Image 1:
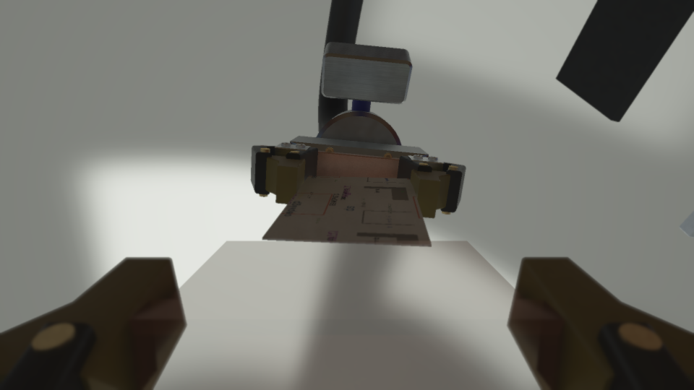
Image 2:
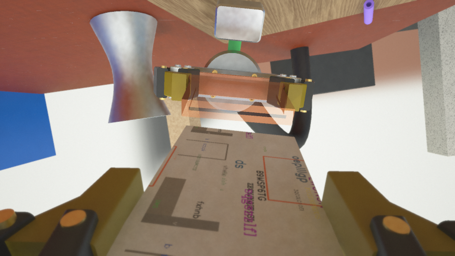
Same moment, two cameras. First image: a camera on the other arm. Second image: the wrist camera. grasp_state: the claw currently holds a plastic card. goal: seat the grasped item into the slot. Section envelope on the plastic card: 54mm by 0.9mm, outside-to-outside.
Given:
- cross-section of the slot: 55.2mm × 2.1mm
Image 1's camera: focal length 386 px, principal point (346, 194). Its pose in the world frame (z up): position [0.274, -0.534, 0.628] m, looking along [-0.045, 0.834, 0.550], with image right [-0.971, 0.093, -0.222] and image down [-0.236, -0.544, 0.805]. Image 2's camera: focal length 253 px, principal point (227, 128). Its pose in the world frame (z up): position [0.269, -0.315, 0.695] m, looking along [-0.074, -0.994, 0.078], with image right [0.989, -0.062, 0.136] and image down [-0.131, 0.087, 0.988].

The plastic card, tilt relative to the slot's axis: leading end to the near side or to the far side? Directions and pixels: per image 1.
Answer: far side
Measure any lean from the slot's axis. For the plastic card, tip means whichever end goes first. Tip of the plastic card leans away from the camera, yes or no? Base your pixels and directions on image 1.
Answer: Yes
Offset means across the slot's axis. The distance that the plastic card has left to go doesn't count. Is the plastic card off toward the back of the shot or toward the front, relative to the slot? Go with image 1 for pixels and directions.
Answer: Toward the back
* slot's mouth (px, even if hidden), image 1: (347, 259)
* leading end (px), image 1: (345, 242)
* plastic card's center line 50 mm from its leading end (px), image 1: (355, 197)
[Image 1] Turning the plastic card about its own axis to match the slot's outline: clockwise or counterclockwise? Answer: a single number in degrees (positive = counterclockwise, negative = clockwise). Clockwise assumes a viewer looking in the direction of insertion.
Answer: -1
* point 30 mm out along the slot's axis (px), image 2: (239, 139)
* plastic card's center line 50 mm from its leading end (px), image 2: (234, 192)
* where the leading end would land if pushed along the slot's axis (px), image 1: (345, 265)
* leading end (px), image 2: (239, 131)
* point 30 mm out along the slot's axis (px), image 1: (347, 228)
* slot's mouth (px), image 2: (237, 112)
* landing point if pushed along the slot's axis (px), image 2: (238, 115)
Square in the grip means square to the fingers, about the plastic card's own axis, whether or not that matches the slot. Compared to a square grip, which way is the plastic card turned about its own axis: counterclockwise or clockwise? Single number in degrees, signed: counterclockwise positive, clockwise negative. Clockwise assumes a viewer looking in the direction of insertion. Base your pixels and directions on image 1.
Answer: -5
